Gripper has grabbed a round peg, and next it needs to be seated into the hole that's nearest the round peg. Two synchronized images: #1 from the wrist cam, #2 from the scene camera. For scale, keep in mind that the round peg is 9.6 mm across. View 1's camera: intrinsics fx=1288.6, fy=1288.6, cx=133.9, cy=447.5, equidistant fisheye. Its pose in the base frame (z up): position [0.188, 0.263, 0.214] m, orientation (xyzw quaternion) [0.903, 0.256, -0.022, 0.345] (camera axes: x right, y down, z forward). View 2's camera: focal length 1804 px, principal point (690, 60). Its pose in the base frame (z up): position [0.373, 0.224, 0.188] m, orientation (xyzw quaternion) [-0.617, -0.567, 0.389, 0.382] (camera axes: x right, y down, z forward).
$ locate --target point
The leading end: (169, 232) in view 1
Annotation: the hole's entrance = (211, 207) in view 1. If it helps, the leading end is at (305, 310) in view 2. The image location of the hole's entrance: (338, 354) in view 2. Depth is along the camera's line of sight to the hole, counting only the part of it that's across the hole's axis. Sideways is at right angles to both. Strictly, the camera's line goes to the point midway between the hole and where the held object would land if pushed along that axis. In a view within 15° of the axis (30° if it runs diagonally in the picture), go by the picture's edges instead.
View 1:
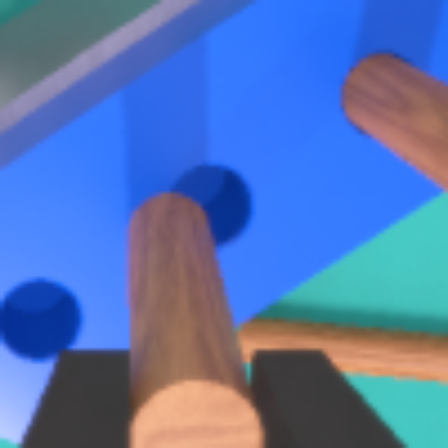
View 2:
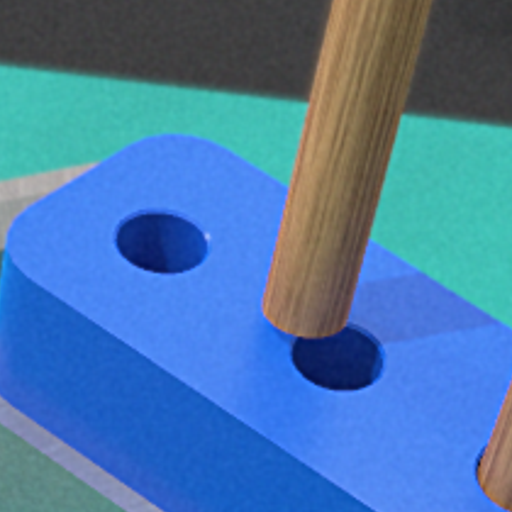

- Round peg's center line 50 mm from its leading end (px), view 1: (188, 382)
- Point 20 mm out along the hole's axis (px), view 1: (244, 257)
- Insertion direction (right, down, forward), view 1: [-0.12, -0.44, 0.89]
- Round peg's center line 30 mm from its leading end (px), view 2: (362, 79)
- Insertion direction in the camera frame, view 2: [-0.31, 0.78, 0.54]
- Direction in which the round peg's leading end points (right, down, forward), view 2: [-0.29, 0.85, 0.43]
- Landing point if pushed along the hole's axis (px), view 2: (301, 323)
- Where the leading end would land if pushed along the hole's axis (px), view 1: (166, 227)

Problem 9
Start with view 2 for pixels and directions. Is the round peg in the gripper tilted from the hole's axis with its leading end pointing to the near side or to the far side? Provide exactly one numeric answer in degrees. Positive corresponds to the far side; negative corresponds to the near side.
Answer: -7.0

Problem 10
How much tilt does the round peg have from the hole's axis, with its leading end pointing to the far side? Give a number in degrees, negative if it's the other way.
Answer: -7.0

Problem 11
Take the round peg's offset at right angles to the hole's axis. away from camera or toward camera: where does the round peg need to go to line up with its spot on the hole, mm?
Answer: toward camera, 3 mm

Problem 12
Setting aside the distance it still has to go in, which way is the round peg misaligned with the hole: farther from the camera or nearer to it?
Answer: Farther

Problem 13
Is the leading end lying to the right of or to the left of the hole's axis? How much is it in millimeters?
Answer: Left, 5 mm

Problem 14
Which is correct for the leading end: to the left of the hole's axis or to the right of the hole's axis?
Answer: Left

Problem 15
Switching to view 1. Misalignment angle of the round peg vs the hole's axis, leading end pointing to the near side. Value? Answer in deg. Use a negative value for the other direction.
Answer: -5.5

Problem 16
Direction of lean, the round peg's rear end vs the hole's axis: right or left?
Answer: Left

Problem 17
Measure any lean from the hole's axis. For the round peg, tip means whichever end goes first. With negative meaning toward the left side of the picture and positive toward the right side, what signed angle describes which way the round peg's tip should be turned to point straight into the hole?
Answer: -4.4°
